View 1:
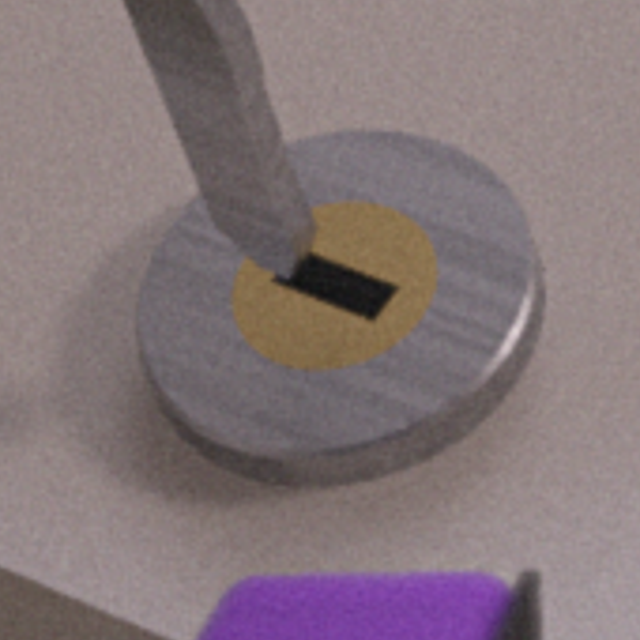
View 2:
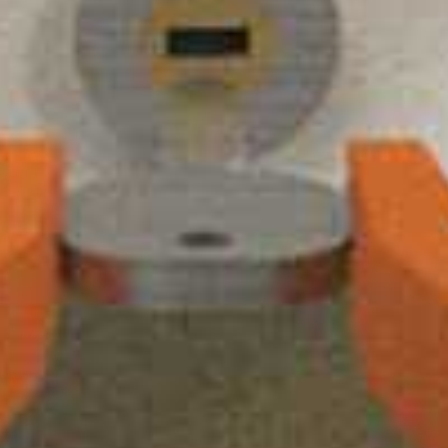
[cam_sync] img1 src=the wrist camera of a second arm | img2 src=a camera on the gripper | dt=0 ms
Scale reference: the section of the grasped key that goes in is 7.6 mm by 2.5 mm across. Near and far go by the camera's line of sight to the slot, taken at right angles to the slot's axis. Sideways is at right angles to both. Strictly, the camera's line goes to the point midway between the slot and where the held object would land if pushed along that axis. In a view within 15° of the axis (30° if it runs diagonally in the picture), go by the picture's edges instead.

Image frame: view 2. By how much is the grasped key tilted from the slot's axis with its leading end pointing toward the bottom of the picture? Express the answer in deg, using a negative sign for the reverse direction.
1
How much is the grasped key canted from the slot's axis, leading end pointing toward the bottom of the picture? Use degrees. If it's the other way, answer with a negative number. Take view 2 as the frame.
1
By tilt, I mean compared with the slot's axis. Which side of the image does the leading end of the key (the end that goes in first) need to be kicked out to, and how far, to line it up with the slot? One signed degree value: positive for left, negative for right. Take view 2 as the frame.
2°
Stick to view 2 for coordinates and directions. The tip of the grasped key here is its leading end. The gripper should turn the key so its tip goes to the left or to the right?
So the tip goes to the left.
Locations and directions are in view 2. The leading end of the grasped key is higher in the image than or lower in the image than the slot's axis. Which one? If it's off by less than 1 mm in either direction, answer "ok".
Lower
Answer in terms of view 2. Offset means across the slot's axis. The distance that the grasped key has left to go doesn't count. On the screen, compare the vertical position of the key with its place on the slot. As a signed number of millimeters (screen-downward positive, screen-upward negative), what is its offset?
+3.1 mm
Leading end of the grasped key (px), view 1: [285, 259]
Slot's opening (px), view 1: [335, 284]
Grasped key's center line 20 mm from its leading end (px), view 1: [207, 57]
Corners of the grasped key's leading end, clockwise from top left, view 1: [281, 239], [311, 250], [289, 278], [260, 267]
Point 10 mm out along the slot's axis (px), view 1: [302, 194]
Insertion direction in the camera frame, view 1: [0.03, 0.65, 0.76]
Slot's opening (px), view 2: [208, 41]
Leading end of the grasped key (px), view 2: [209, 90]
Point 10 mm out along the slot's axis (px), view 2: [210, 66]
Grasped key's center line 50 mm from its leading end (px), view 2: [204, 263]
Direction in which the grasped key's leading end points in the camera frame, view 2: [0.00, -0.24, 0.97]
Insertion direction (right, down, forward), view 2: [-0.03, -0.26, 0.97]
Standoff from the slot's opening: 6.9 mm
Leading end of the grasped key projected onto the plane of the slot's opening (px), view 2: [208, 72]
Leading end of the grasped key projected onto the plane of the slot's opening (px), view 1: [308, 320]
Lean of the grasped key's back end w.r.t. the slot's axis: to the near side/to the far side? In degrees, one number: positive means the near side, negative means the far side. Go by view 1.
-2
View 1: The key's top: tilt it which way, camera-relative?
Toward the camera.
